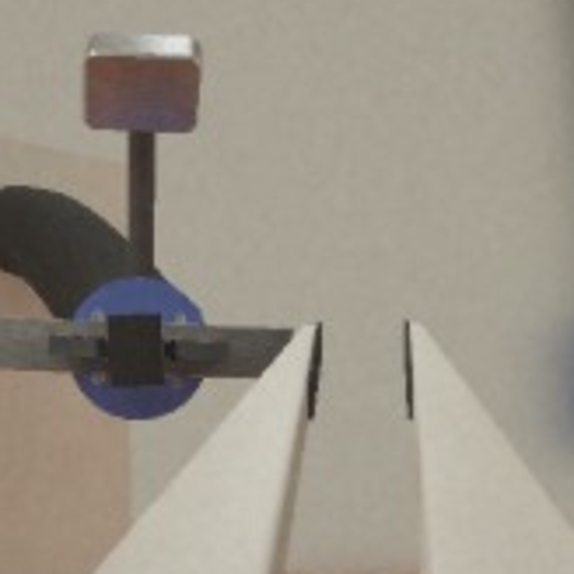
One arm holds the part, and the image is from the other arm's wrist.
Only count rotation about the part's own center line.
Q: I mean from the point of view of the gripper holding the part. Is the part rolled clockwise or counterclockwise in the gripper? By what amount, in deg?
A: 5° clockwise

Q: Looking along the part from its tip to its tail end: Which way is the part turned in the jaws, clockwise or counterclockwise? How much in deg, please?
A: 5° counterclockwise
